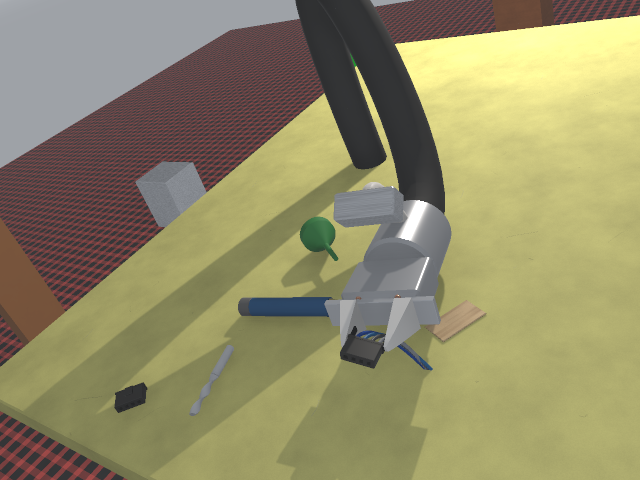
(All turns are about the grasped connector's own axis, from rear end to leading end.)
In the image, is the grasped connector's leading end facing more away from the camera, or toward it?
Toward
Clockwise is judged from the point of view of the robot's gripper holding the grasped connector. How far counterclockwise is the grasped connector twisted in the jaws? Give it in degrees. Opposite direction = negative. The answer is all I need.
17
